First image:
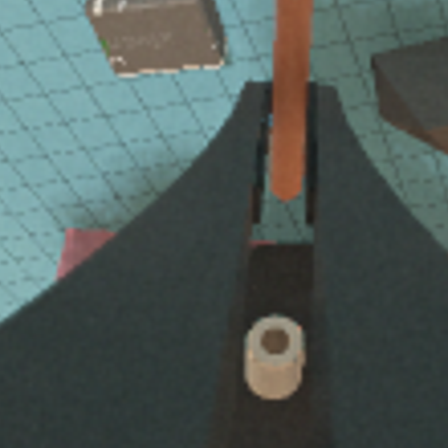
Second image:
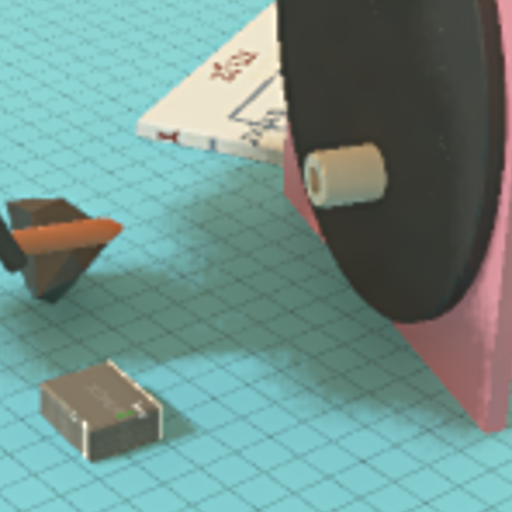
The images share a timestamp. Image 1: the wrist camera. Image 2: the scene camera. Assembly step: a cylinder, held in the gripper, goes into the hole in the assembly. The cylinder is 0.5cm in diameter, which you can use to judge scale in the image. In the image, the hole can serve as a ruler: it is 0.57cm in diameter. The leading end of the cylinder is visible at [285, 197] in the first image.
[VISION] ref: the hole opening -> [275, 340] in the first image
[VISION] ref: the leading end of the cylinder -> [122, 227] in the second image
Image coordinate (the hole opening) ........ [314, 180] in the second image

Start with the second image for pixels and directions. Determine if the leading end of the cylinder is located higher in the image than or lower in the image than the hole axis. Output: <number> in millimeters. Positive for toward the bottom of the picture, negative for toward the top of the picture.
3.5
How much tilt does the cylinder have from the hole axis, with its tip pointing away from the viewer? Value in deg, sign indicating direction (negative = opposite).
0
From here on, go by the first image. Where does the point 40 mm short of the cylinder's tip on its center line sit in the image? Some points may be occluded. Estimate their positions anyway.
[293, 14]
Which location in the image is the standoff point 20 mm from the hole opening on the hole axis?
[278, 284]
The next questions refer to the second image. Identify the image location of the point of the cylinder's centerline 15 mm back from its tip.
[47, 239]
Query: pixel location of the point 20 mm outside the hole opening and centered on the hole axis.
[219, 194]
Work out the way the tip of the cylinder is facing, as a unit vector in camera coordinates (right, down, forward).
[0.93, -0.18, 0.31]
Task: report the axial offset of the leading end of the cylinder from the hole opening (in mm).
39.7 mm
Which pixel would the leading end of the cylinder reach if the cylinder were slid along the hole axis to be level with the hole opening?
[313, 198]
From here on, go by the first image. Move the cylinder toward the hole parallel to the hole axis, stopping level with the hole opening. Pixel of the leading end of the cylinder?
[278, 321]
